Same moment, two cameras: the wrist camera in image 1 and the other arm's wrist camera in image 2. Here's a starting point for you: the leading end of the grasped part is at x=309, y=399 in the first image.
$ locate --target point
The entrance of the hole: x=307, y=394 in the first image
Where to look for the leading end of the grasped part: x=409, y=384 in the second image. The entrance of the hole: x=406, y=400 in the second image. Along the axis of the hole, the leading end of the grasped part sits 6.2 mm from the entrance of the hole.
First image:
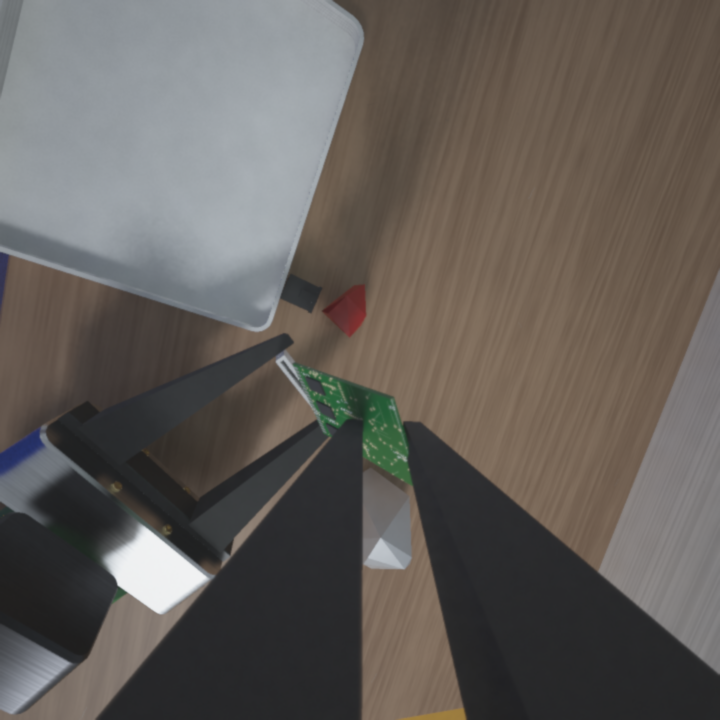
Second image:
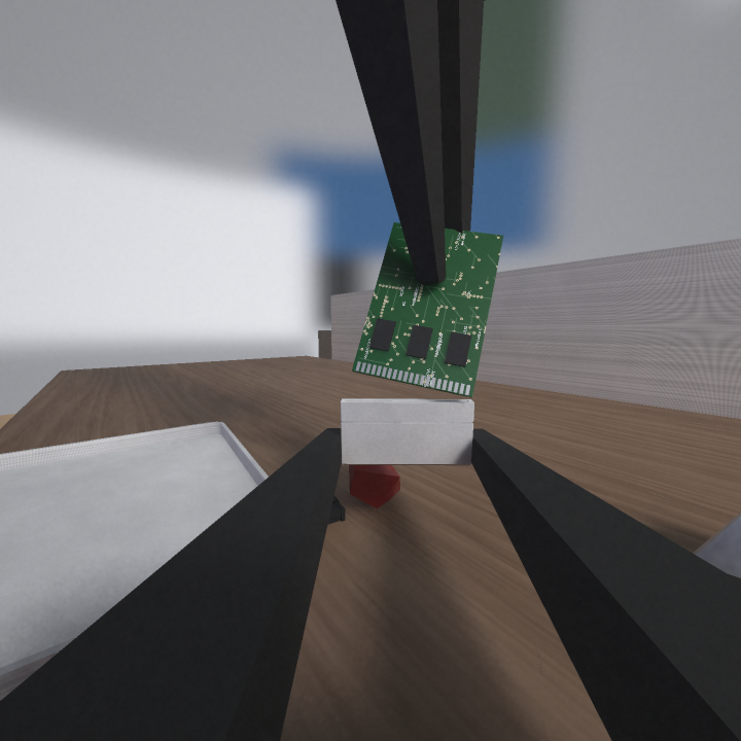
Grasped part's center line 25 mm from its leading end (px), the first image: x=339, y=414
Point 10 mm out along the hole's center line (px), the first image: x=309, y=400
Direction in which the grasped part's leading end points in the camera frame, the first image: [-0.67, -0.17, 0.73]
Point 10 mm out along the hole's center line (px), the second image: x=407, y=373
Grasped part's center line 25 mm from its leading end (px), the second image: x=425, y=320
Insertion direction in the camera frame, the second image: [0.00, 0.99, 0.16]
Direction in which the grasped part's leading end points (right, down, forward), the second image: [-0.25, 0.94, -0.22]
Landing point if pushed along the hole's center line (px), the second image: x=409, y=400
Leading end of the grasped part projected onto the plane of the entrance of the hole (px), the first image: x=308, y=395
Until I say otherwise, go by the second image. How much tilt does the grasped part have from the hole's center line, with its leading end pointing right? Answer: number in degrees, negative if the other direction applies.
-12.2
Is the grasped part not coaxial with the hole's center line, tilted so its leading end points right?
No
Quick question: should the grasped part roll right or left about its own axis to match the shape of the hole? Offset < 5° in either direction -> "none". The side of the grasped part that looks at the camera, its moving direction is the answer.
Right
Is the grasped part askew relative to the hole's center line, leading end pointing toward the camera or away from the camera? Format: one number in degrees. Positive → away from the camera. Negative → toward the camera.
-23.8
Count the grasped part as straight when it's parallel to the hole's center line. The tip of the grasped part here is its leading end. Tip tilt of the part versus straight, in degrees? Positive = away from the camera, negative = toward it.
-23.8°
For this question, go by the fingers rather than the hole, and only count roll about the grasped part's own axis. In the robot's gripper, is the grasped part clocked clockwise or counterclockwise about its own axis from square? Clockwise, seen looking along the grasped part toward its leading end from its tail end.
Counterclockwise
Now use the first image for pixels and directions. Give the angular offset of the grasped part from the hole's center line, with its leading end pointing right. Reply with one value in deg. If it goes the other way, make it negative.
-26.0
